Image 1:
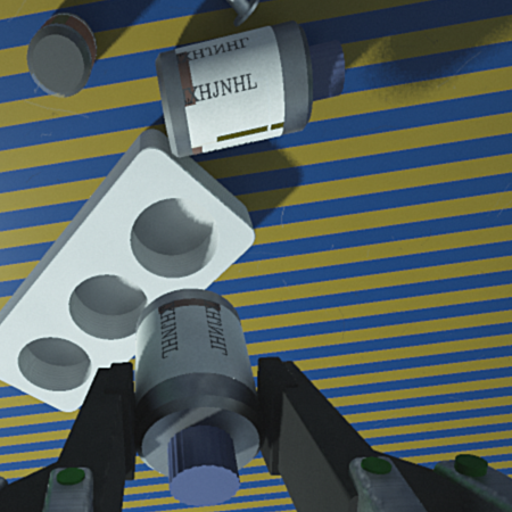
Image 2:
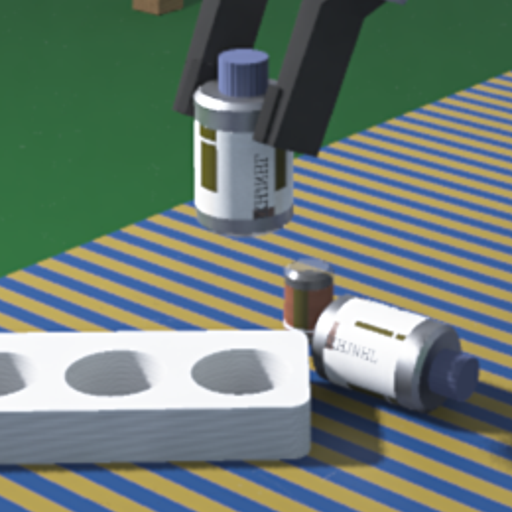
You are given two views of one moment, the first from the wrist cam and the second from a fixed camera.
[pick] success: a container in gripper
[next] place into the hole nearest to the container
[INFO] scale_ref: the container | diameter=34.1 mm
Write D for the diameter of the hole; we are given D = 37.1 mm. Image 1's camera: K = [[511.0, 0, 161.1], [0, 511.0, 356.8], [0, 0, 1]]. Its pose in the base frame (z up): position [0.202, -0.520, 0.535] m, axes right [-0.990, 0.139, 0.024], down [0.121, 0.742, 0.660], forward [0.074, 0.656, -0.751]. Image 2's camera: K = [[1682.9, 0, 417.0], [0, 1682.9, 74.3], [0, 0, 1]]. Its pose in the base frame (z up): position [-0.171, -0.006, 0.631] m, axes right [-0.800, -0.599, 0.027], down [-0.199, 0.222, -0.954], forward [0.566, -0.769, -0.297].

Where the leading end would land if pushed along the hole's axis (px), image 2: (245, 372)
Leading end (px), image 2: (244, 220)
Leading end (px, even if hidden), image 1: (187, 328)
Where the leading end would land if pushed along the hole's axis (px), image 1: (178, 239)
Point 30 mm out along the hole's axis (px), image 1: (177, 279)
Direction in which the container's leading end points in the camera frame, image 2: [-0.02, 0.95, 0.31]
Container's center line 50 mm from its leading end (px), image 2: (243, 86)
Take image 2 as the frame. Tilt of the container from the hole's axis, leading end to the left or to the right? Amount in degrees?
0°
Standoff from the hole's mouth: 59.8 mm
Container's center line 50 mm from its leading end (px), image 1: (200, 450)
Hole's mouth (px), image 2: (241, 371)
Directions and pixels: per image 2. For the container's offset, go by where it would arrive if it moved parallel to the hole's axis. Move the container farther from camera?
Yes
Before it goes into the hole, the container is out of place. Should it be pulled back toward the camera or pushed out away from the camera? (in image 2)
Pushed out
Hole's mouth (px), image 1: (174, 240)
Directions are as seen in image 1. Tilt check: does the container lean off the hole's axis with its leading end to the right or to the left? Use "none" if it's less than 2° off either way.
none
